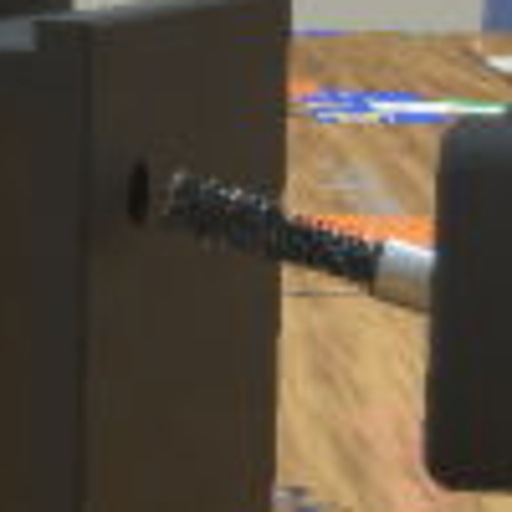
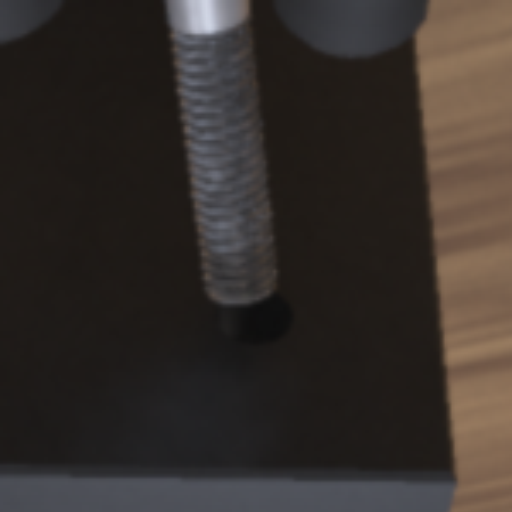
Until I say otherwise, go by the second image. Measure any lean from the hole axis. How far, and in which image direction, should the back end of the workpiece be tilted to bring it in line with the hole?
11° to the right

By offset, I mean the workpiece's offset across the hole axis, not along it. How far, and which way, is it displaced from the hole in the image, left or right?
0.8 mm left

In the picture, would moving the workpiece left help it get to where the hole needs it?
No

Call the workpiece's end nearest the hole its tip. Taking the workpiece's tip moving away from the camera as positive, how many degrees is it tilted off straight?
-16°

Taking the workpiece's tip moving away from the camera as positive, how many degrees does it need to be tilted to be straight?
16°
